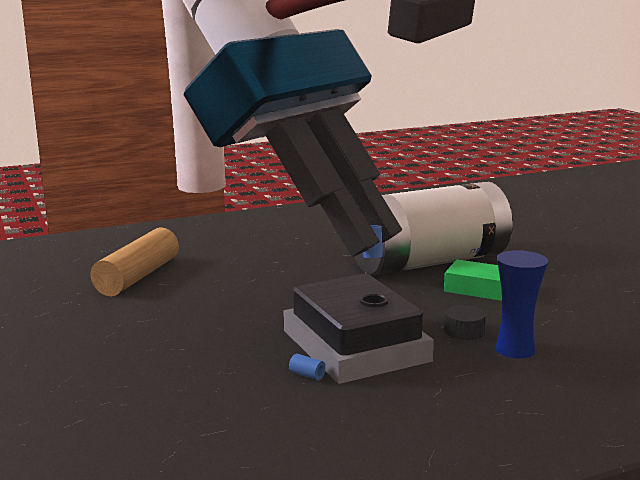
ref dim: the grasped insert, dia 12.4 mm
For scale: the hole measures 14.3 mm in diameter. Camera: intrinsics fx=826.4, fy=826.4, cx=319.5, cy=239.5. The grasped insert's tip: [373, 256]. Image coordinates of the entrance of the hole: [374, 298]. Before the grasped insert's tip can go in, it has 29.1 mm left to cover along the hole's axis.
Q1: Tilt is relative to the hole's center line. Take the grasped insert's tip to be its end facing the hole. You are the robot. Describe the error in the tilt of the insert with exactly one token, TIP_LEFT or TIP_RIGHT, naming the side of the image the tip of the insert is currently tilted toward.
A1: TIP_RIGHT
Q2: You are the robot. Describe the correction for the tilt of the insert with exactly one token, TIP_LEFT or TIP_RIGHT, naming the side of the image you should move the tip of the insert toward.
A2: TIP_LEFT
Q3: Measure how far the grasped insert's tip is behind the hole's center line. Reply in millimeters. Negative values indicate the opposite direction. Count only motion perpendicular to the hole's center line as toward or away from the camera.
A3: +1
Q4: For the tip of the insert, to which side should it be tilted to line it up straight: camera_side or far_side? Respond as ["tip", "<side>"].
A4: ["tip", "far_side"]
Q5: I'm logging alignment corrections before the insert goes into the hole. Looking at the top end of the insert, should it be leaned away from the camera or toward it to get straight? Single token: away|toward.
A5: toward
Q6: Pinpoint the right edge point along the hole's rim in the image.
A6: [384, 298]
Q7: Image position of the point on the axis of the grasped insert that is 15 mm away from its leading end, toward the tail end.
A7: [372, 233]
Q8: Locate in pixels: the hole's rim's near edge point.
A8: [373, 302]
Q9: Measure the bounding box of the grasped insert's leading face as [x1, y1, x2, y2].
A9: [363, 254, 382, 258]
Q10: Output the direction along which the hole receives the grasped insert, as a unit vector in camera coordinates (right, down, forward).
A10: [0.00, 0.95, 0.32]
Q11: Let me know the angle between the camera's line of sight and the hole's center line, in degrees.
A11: 67°
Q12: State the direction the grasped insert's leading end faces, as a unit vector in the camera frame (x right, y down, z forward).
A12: [0.05, 0.99, 0.15]
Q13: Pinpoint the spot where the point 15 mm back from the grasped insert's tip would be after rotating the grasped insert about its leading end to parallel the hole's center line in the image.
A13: [373, 234]
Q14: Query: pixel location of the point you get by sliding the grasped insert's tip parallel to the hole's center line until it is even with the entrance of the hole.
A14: [372, 297]
